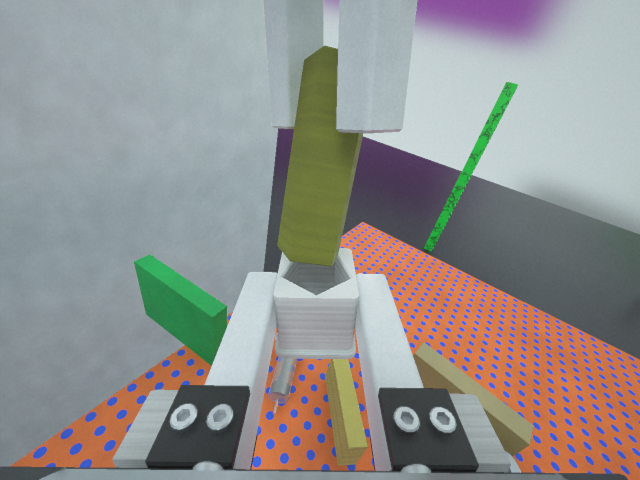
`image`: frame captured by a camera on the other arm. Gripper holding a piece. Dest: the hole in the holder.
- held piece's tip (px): [308, 254]
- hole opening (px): [316, 269]
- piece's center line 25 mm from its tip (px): [319, 194]
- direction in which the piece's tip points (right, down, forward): [-0.18, 0.95, 0.26]
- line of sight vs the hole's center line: 52 degrees
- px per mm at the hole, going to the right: 2.4
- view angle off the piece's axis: 71 degrees
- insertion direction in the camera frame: [-0.02, 0.85, 0.53]
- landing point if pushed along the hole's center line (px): [308, 264]
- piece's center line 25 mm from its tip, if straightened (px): [308, 198]
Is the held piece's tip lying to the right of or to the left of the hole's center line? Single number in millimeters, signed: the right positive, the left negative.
-3
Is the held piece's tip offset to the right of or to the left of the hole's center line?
left
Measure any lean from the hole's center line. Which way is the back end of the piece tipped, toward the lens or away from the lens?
Away from the lens
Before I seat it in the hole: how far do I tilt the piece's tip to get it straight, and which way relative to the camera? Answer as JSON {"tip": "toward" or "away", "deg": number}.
{"tip": "away", "deg": 16}
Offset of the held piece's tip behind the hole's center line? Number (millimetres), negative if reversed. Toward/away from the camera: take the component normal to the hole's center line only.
4
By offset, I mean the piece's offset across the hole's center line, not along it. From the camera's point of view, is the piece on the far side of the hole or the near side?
The far side
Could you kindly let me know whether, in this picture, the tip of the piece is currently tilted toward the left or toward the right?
The tip is tilted toward the left.
